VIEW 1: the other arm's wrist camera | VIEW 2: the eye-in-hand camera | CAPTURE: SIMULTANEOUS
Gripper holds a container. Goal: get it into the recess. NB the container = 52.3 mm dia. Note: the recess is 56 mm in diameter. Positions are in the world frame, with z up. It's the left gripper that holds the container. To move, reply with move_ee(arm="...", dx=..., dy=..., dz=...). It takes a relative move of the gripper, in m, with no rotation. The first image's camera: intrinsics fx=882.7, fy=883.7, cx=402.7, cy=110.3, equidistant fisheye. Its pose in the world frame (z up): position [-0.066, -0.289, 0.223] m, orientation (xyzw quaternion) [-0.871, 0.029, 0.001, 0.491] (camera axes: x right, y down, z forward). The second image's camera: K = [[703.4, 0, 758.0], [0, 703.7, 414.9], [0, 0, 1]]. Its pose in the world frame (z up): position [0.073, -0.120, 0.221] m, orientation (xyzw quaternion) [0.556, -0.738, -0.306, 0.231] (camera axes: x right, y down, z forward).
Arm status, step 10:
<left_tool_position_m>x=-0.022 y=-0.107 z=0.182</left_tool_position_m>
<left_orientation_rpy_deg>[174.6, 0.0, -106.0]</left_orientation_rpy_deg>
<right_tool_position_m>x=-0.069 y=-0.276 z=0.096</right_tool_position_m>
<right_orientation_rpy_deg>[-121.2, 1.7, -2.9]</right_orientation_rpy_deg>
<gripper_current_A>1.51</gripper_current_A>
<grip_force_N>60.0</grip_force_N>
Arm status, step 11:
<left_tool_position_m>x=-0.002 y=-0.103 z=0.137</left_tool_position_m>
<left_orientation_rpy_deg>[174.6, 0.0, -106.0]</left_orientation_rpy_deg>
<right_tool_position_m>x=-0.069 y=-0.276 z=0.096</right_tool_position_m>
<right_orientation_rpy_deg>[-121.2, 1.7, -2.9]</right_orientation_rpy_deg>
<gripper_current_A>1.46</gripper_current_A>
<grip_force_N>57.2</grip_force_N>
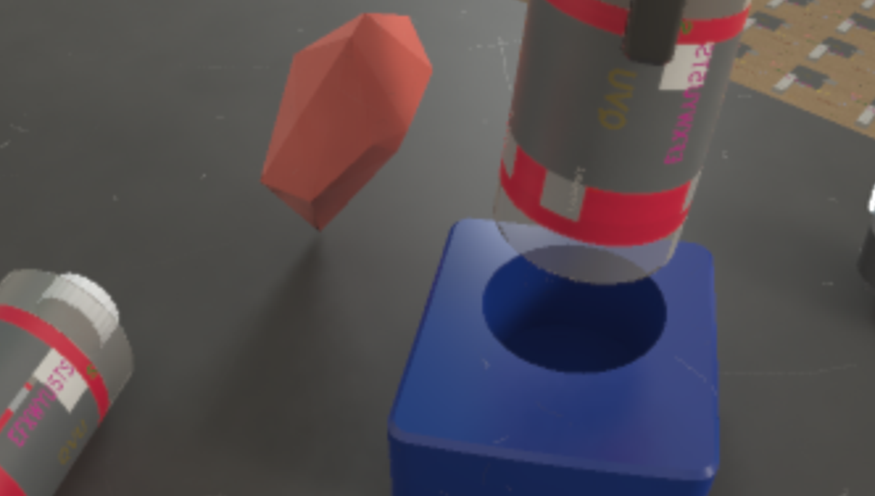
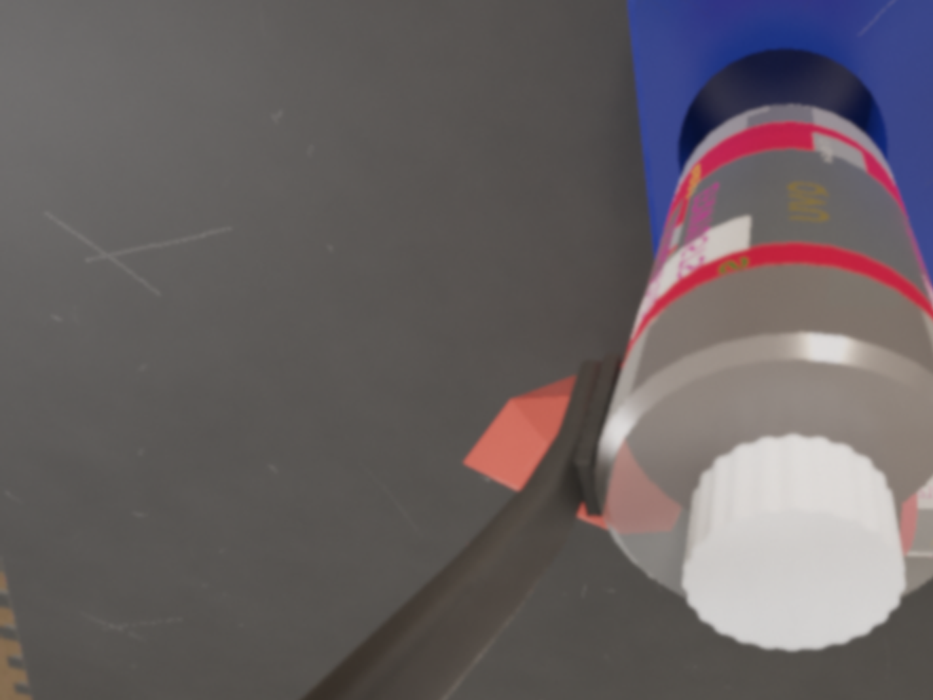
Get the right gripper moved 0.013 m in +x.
move_ee(arm="right", dx=0.013, dy=0.000, dz=0.000)

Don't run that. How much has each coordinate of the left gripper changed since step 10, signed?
x=0.020 y=0.004 z=-0.045

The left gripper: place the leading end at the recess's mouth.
move_ee(arm="left", dx=0.000, dy=0.000, dz=-0.031)
